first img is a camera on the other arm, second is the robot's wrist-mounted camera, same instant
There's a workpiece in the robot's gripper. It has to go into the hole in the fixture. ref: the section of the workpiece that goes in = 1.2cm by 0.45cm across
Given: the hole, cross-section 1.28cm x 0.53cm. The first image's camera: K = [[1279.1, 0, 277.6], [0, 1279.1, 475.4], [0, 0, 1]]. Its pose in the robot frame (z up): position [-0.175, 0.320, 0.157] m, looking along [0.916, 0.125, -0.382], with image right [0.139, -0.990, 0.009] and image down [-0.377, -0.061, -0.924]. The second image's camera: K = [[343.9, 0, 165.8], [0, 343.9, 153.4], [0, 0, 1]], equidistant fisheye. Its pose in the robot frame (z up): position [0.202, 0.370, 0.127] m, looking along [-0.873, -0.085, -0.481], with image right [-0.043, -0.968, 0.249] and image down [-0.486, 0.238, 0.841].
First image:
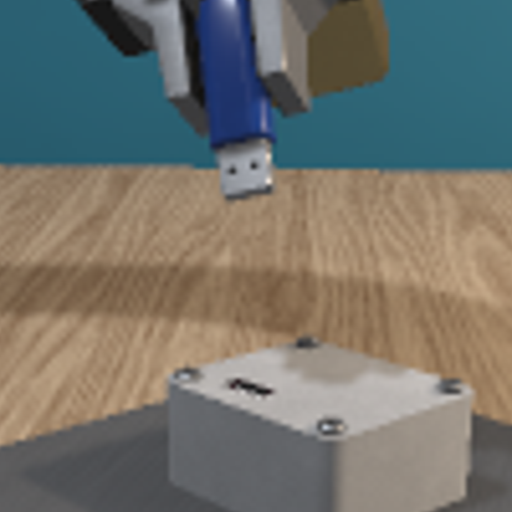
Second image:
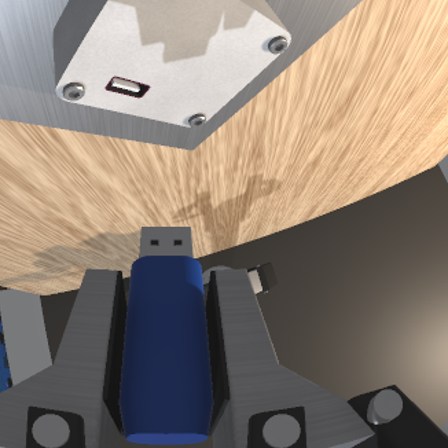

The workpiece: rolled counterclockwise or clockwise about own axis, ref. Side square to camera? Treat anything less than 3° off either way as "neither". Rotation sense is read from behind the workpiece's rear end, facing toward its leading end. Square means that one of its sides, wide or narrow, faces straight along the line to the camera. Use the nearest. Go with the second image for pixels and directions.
neither
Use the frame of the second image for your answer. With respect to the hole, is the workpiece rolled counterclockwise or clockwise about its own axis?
counterclockwise
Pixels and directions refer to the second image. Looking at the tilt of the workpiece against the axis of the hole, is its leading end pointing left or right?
right
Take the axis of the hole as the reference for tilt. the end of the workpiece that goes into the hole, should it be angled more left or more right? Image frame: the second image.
left
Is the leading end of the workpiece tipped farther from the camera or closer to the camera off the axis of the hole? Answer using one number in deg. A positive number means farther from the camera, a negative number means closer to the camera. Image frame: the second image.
+31.6
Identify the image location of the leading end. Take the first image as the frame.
x=249, y=194
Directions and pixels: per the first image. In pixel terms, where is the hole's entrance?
x=248, y=387
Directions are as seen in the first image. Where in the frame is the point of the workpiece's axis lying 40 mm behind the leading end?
x=230, y=36
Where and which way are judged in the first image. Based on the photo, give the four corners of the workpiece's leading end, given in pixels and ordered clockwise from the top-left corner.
x=221, y=196, x=271, y=185, x=276, y=192, x=227, y=203
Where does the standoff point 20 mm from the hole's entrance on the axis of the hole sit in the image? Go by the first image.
x=248, y=309
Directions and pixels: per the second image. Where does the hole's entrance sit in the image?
x=127, y=87
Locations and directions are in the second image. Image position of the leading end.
x=166, y=232
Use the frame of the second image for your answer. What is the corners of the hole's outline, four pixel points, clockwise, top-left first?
x=114, y=77, x=149, y=86, x=140, y=97, x=106, y=88
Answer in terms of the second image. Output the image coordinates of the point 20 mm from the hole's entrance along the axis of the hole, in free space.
x=141, y=140
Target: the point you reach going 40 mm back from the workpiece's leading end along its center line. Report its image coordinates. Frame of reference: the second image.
x=166, y=390
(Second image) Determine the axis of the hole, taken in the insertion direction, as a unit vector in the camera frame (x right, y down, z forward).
[-0.25, -0.84, 0.48]
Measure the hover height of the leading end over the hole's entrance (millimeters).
47 mm
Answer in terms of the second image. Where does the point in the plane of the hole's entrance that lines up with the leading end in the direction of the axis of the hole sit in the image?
x=128, y=88
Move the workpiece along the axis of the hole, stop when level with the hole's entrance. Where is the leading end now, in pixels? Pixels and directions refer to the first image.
x=249, y=388
